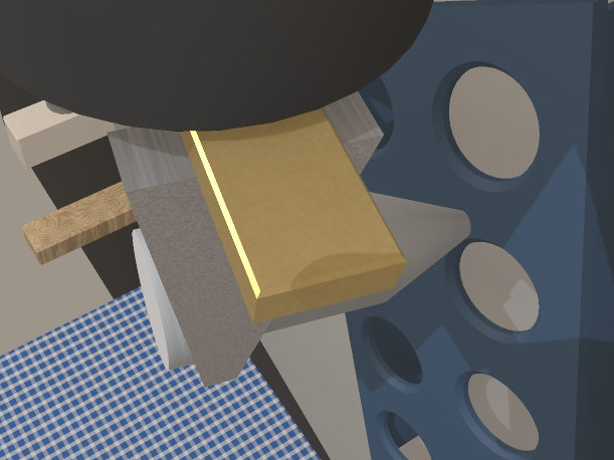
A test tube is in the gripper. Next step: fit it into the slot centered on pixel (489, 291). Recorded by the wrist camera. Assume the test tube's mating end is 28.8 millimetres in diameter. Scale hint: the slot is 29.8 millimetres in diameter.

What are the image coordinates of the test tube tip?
(462, 224)
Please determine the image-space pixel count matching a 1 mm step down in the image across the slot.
3.5
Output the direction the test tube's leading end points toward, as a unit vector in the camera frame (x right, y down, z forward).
[0.96, -0.24, 0.13]
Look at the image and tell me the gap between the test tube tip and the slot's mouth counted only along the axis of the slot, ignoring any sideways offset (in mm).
13.2 mm
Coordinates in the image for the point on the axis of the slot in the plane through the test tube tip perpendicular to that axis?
(454, 311)
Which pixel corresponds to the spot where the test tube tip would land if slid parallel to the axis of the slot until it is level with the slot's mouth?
(500, 203)
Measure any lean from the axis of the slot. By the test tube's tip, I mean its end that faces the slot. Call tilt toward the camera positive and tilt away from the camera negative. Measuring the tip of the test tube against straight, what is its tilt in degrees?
+5°
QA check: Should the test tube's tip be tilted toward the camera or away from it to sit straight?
The tip should be tilted 5° away from the camera.
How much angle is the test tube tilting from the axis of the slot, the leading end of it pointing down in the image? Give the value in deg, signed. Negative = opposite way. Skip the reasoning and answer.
14
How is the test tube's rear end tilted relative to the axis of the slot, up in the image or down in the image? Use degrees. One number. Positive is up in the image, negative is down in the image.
14
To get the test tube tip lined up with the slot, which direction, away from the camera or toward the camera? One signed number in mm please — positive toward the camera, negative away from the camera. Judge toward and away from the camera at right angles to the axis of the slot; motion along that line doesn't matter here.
-22.8
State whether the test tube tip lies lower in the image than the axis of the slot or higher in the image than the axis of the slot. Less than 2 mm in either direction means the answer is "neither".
Higher
